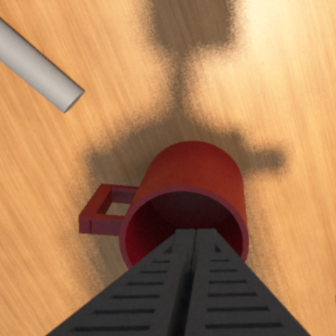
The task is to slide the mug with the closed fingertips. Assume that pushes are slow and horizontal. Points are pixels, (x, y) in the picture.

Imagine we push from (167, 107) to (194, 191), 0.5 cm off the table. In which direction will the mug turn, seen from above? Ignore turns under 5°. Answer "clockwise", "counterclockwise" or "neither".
clockwise
